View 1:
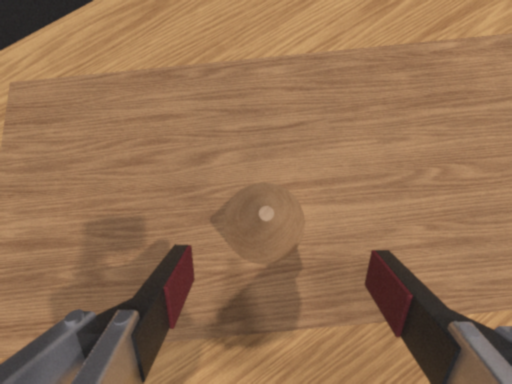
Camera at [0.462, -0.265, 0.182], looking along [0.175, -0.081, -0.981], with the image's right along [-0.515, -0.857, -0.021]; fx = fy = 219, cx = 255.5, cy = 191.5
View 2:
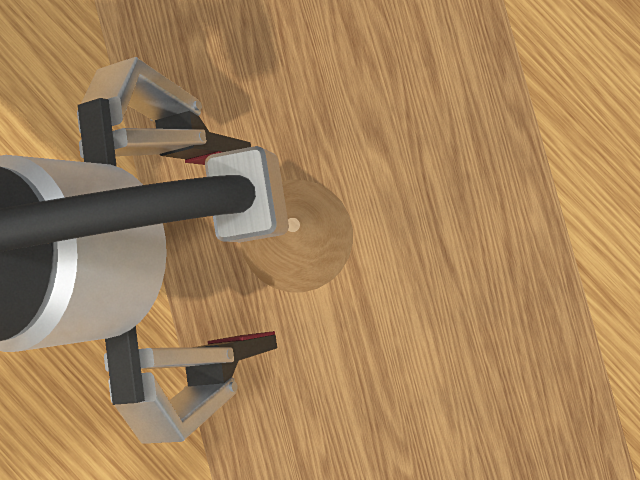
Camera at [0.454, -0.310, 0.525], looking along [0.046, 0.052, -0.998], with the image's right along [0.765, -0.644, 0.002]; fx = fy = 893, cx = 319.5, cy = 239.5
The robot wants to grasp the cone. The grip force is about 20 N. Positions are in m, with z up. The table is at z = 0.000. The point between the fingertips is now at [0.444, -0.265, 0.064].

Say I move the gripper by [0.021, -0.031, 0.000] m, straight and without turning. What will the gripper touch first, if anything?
Nothing
